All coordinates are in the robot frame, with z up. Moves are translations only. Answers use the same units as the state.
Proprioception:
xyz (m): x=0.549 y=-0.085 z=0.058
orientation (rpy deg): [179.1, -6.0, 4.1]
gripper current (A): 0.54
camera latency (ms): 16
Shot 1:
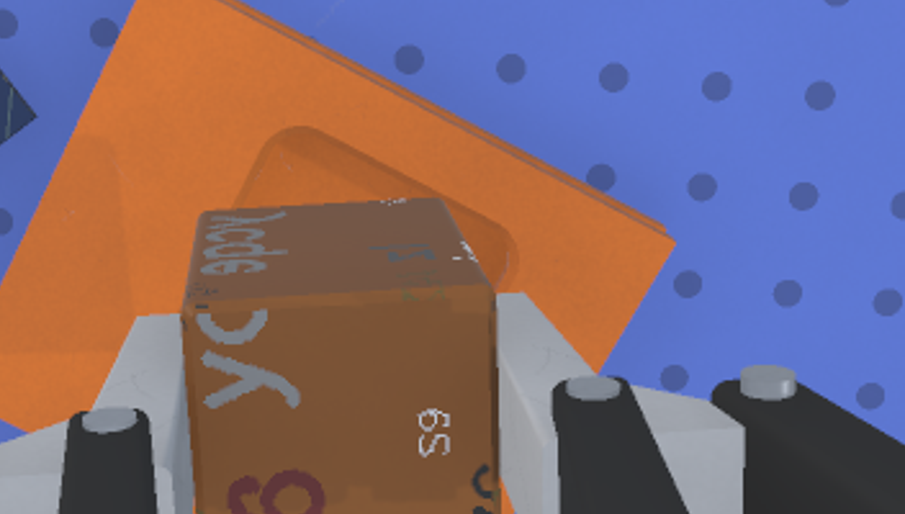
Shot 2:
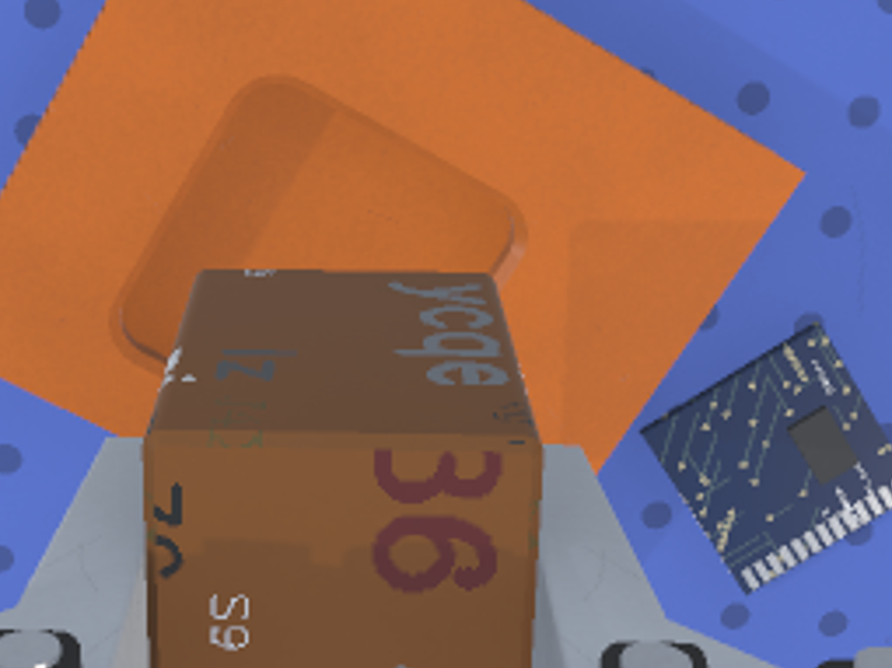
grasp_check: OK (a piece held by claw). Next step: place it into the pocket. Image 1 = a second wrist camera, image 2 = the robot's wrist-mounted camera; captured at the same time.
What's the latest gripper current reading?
0.54 A
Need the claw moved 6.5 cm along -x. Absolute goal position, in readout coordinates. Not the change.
x=0.484 y=-0.085 z=0.058
